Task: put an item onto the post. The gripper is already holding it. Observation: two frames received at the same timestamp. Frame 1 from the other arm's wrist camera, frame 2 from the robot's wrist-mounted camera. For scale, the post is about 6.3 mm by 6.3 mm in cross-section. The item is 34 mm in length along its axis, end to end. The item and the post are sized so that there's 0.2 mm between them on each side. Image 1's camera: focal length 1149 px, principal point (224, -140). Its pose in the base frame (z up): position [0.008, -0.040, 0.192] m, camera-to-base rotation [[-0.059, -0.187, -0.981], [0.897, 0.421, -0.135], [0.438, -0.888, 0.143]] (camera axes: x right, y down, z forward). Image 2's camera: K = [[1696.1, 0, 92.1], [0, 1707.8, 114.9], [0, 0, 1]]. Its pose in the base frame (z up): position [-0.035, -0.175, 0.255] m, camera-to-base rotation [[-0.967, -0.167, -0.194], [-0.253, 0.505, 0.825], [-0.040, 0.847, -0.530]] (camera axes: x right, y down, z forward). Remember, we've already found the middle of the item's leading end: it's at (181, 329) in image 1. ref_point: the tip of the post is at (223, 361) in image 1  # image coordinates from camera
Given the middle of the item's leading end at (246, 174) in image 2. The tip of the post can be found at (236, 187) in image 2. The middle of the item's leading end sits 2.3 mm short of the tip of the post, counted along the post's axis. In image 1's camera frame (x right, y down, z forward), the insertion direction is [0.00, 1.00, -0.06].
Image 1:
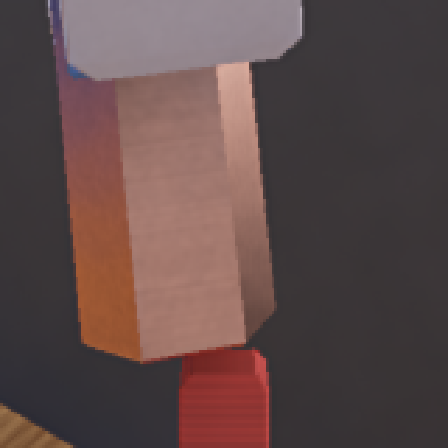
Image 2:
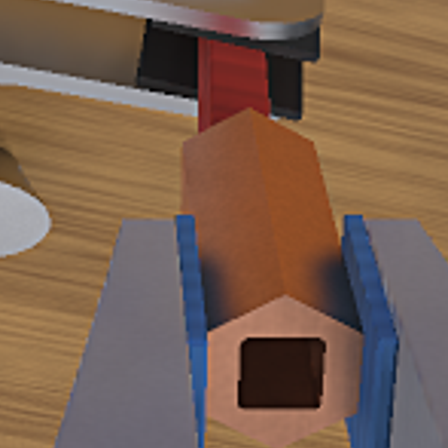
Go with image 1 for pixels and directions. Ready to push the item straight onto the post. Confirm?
No. Tilt the item's tail end 6 deg right, pivoting on its leading end. Turn it 11 deg clockwise, as seen from its tail end. Move the item 3 mm right. Then guide it straight on.
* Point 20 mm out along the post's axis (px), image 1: (223, 88)
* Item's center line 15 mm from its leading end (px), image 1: (160, 125)
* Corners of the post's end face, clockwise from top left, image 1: (189, 348), (258, 348), (260, 375), (187, 375)
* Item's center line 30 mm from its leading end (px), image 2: (276, 346)
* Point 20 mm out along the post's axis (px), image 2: (241, 313)
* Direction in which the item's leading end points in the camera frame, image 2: [0.00, -0.43, 0.90]
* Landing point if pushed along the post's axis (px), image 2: (245, 161)
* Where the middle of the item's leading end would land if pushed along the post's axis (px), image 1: (181, 360)
